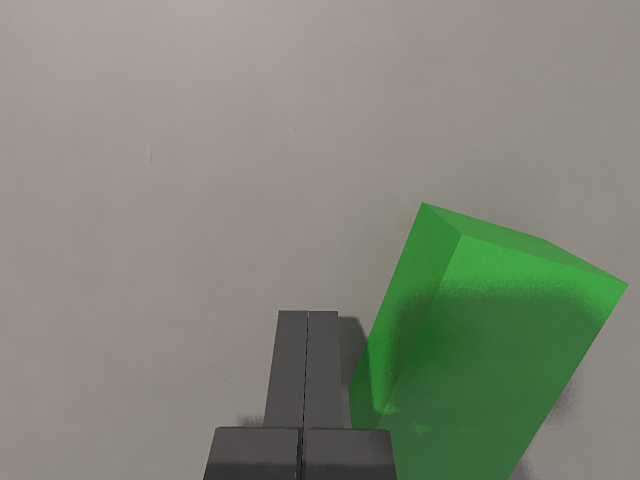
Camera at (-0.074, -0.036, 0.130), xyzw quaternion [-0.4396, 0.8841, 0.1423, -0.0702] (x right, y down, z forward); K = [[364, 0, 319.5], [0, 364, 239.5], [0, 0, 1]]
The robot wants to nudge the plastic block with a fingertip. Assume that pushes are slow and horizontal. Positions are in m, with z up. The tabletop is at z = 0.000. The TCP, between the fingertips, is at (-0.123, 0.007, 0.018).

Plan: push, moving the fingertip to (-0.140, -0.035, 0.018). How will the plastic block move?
It slides, and turns clockwise by about 25° (seen from above).

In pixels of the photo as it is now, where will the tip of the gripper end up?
(436, 285)

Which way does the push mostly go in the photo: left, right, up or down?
right

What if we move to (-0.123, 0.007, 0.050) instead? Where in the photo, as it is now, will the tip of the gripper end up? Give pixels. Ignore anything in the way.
(304, 379)

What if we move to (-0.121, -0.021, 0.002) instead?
(364, 250)

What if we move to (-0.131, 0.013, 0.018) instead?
(307, 340)

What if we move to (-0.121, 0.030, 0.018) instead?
(252, 345)

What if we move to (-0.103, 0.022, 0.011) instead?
(241, 290)

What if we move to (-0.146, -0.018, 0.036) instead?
(415, 356)
